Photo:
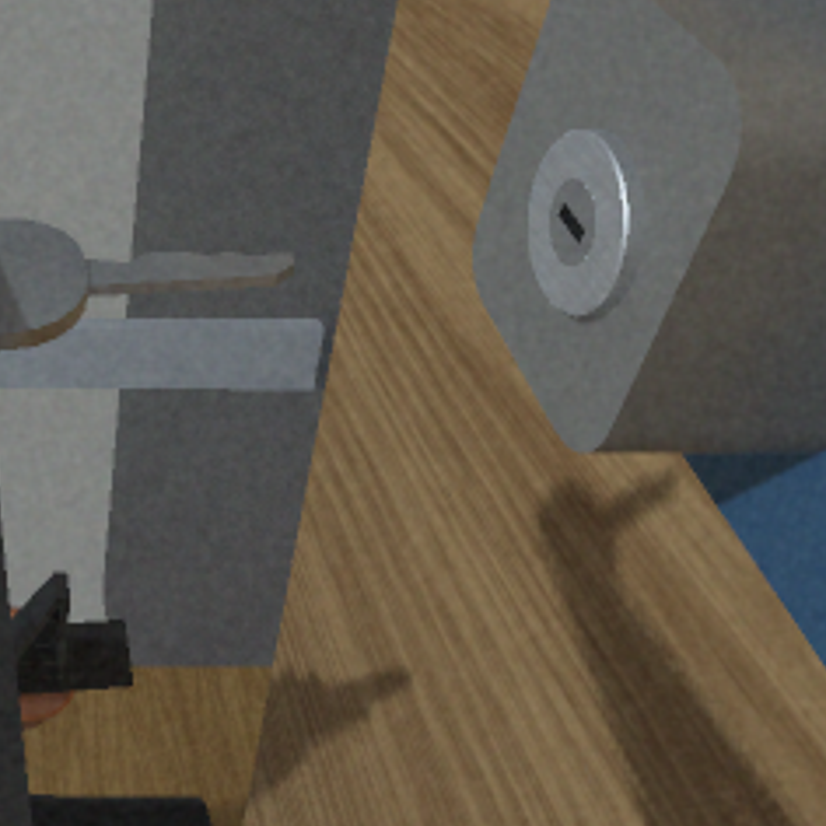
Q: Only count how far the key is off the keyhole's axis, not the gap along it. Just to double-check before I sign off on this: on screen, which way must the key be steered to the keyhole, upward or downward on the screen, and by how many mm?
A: Upward, 5.9 mm
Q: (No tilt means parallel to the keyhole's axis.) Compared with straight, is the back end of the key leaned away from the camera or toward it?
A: Away from the camera
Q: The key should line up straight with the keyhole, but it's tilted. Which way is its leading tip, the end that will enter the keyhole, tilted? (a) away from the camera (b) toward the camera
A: b
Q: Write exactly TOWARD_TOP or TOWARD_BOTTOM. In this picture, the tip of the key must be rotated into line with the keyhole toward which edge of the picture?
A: TOWARD_BOTTOM
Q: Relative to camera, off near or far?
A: Near
